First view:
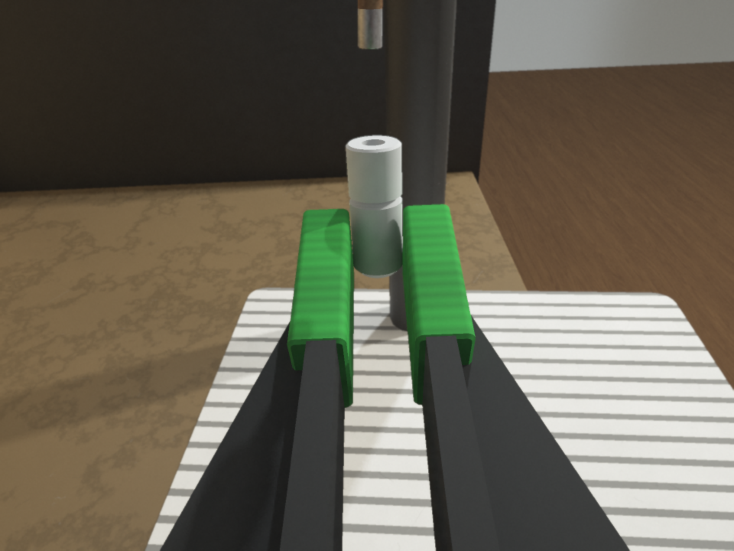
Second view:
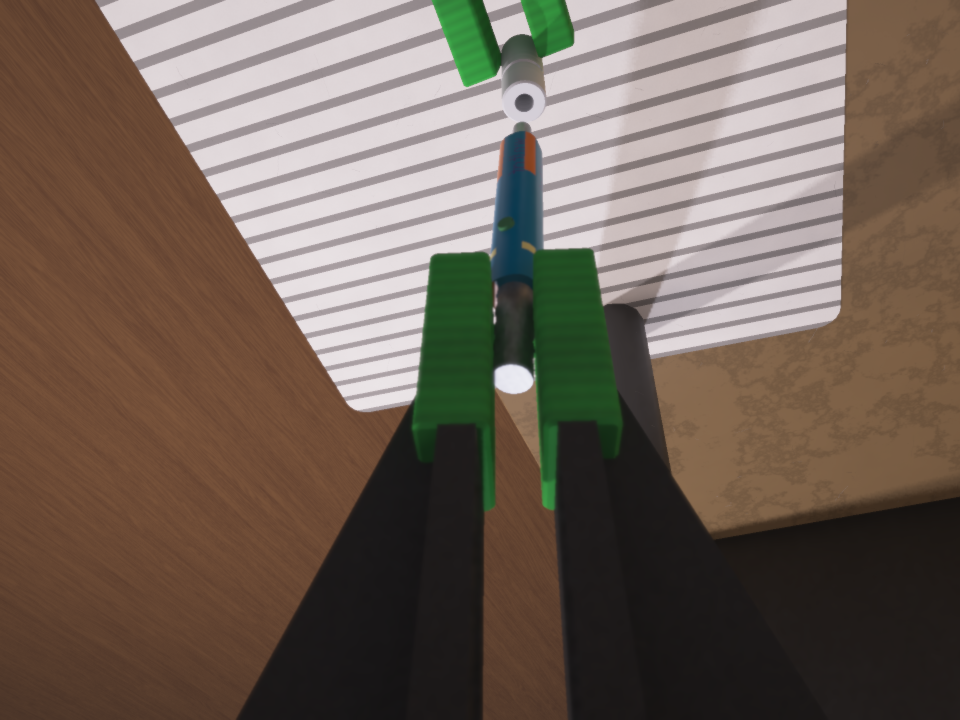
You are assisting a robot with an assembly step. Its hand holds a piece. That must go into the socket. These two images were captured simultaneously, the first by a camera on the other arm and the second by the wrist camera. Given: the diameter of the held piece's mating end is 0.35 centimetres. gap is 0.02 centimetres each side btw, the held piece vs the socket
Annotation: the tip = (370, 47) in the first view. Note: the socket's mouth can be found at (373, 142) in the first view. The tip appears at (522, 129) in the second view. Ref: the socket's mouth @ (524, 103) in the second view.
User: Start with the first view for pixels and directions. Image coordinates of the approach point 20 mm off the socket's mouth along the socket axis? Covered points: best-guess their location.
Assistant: (368, 7)
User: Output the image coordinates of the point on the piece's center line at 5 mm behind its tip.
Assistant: (370, 9)
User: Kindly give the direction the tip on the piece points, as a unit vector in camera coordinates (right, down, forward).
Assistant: [0.00, 0.86, 0.51]
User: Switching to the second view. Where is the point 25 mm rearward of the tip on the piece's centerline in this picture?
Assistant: (519, 206)
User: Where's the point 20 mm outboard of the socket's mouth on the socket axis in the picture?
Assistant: (527, 154)
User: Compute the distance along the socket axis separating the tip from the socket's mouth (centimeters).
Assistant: 1.48
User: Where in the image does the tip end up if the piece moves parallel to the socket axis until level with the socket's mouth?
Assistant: (520, 92)
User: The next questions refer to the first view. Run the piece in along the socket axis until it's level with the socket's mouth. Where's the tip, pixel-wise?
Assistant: (373, 146)
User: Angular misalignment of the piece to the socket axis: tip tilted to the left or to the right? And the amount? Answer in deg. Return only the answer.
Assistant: 2 degrees left
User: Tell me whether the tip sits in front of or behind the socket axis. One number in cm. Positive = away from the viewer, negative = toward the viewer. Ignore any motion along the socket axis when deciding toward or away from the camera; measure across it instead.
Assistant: -0.24
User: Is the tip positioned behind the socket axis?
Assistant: no
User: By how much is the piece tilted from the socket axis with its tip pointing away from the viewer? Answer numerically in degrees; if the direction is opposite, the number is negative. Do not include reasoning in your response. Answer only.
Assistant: 1
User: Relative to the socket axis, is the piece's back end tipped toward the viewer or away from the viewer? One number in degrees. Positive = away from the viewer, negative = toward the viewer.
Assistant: -1
